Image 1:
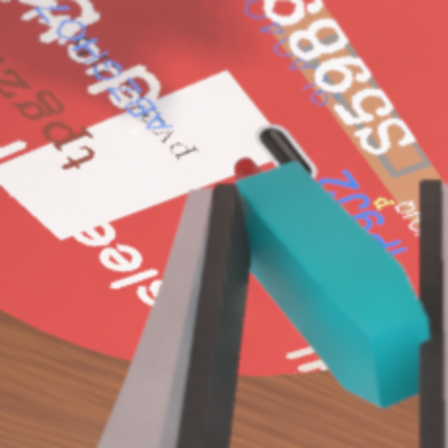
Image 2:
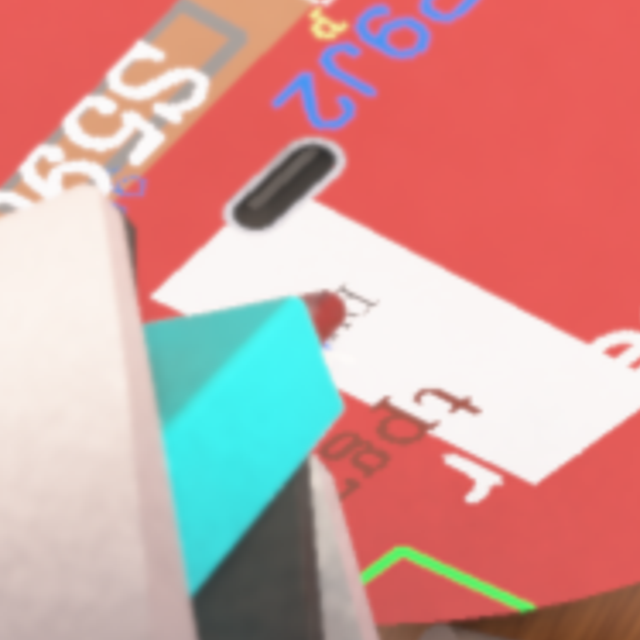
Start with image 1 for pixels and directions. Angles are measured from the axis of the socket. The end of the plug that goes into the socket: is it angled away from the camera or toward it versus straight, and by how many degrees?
Away from the camera, 23°

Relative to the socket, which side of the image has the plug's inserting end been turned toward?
Left

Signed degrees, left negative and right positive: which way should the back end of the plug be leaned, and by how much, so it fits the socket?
-26°

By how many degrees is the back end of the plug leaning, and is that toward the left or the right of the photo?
26°, toward the right.

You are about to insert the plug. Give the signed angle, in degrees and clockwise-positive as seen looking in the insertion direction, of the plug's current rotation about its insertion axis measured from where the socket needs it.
+25°

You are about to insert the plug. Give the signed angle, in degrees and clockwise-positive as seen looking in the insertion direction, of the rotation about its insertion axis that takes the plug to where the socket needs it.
-25°

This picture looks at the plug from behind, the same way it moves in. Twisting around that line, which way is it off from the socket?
Clockwise.

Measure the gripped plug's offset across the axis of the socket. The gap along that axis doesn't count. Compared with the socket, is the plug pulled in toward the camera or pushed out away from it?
Pulled in

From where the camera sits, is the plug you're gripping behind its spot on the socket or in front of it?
In front

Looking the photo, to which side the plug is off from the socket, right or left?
Left

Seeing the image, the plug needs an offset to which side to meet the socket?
The right
